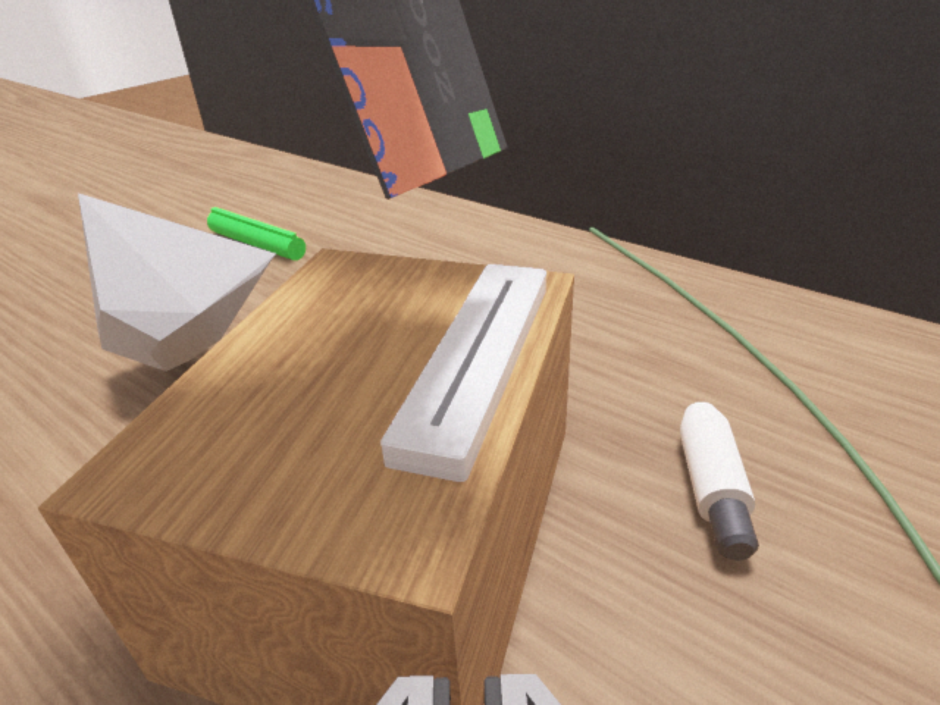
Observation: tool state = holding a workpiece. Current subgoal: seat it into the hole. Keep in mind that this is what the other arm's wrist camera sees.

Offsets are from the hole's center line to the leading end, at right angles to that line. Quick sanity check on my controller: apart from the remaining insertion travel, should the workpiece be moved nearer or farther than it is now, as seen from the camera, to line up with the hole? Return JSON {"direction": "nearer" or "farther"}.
{"direction": "farther"}
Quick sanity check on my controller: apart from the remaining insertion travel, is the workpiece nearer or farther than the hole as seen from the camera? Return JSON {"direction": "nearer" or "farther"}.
{"direction": "nearer"}
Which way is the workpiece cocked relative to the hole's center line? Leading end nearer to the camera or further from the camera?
Nearer
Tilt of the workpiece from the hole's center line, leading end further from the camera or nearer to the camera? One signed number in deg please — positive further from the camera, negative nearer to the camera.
-18
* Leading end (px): (459, 168)
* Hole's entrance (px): (478, 340)
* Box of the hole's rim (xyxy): [430, 279, 513, 423]
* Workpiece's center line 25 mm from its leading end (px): (406, 18)
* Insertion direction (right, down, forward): [0.04, 0.82, 0.57]
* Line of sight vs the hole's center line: 56 degrees
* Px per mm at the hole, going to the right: 4.7
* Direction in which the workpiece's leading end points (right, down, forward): [0.34, 0.90, 0.28]
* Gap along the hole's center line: 37.5 mm
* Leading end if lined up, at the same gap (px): (470, 164)
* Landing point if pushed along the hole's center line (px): (469, 346)
